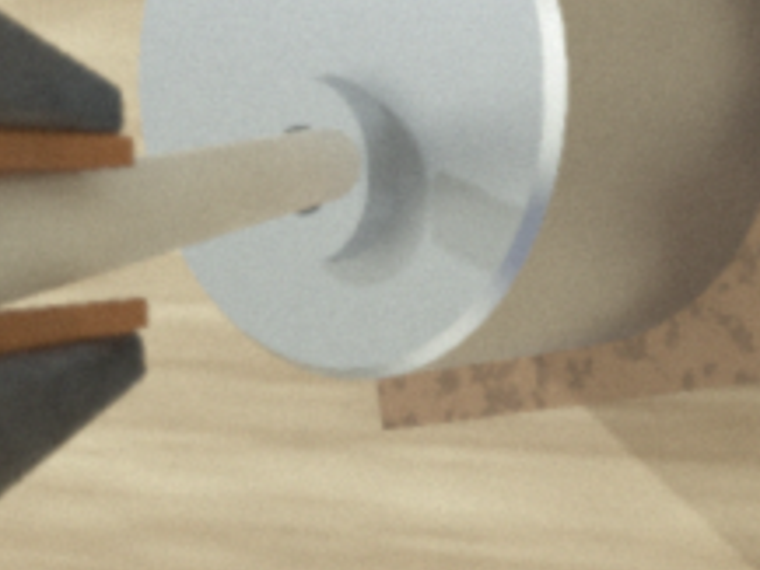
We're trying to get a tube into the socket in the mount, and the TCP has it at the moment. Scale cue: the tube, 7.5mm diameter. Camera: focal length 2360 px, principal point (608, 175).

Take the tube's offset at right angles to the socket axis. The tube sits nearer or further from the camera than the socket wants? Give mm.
Nearer, 7.3 mm.

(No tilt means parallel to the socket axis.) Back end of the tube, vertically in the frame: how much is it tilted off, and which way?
2.1°, down

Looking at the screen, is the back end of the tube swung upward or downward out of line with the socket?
downward

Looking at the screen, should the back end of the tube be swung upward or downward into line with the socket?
upward

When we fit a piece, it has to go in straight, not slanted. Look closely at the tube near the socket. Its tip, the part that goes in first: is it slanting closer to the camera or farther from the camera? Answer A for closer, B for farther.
B
